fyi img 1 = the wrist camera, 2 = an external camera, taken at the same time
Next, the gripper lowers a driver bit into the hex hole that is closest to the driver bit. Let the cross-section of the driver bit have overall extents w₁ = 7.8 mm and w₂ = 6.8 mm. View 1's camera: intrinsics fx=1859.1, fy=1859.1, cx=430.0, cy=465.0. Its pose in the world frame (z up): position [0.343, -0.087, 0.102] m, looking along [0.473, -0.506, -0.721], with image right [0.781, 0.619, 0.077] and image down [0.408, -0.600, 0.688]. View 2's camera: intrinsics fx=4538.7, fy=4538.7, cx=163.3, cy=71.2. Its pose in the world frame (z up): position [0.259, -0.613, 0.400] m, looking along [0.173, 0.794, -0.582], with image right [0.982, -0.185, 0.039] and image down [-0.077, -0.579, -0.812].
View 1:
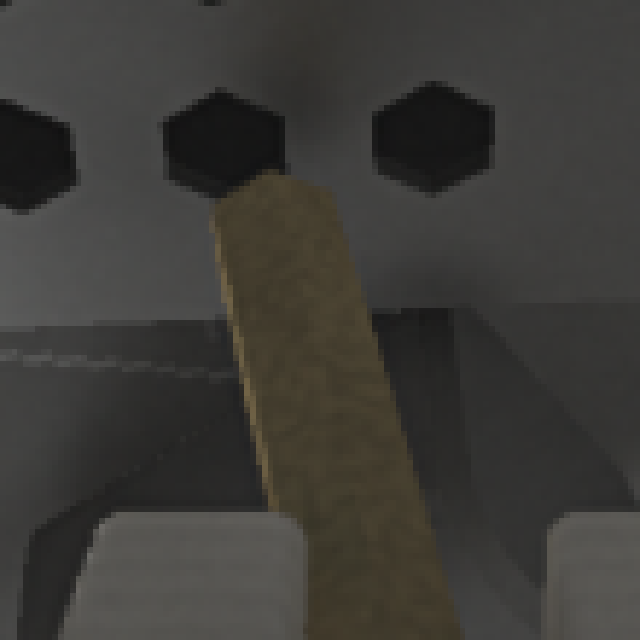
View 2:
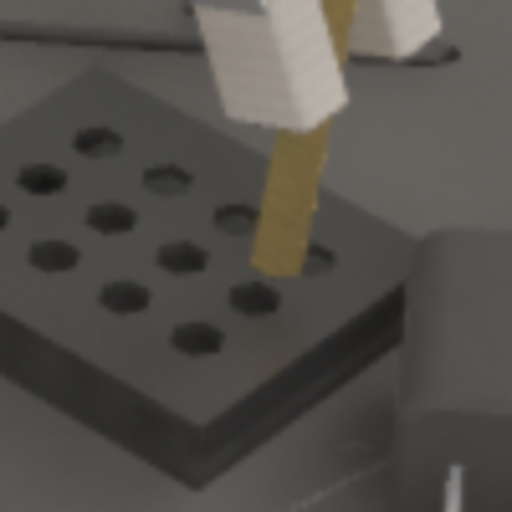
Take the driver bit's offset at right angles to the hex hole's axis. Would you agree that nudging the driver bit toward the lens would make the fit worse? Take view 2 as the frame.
No

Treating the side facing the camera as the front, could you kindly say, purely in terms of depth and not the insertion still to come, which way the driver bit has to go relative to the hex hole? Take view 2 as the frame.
Toward the front

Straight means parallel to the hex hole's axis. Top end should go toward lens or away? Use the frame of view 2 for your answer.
toward

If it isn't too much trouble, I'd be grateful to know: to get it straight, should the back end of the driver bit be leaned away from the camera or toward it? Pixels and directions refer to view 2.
Toward

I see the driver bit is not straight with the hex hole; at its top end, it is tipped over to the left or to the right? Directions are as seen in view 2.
It is tipped to the right.

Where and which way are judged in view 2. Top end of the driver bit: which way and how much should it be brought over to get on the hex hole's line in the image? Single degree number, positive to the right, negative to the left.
-6°

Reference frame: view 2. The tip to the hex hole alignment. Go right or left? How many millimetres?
2.7 mm left

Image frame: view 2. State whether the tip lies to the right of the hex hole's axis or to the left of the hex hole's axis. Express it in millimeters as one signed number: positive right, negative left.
2.7

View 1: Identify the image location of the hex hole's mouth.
(224, 148)

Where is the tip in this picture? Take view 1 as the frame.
(272, 221)

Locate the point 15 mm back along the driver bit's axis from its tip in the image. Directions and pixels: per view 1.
(318, 401)

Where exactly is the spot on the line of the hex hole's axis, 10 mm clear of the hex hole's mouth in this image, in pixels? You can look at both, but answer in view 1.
(224, 254)

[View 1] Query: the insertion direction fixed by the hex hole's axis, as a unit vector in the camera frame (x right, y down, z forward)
[-0.08, -0.69, 0.72]

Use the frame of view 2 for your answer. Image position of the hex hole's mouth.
(254, 299)

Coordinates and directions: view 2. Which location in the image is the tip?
(276, 265)

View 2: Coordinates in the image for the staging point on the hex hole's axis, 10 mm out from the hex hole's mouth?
(257, 241)

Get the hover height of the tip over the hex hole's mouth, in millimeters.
5.2

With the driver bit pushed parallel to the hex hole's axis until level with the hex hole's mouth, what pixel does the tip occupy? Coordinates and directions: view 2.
(274, 295)

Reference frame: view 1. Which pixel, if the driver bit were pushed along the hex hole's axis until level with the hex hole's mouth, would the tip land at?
(271, 168)
